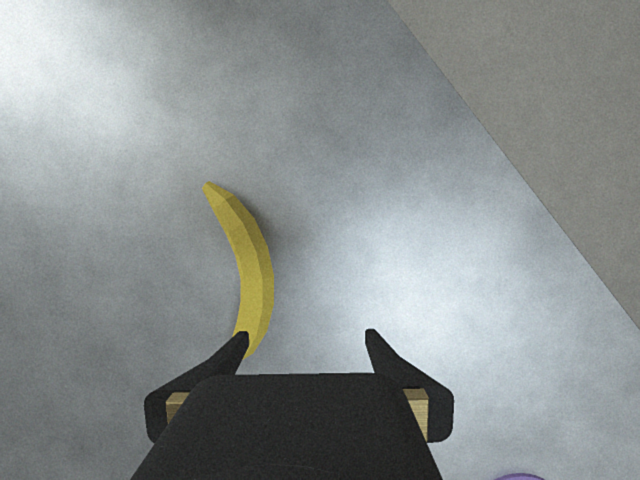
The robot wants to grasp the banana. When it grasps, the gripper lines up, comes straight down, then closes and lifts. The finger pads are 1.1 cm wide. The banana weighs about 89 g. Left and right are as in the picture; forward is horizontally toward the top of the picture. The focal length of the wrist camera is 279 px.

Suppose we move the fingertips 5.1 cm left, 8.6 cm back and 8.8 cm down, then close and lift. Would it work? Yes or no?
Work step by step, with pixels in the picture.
Open fingertips: (223, 378) and (296, 377)
Their height above the table: 1.8 cm
Way in: clear.
Between the pads: nothing. They close 1.4 cm to the side of it.
Answer: No

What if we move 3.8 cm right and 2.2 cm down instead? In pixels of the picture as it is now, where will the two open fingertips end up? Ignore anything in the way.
(311, 323) and (414, 321)

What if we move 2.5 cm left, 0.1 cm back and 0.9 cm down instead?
(213, 333) and (323, 331)

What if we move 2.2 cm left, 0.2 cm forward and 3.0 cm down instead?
(229, 315) and (327, 313)

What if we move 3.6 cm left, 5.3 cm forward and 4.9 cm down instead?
(216, 241) and (309, 239)

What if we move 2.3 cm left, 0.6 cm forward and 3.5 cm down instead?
(229, 308) and (325, 306)

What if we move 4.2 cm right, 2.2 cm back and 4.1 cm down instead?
(318, 340) and (410, 339)

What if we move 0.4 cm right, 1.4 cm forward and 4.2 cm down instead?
(268, 294) and (361, 292)

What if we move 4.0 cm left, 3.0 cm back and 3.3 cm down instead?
(208, 355) and (303, 353)
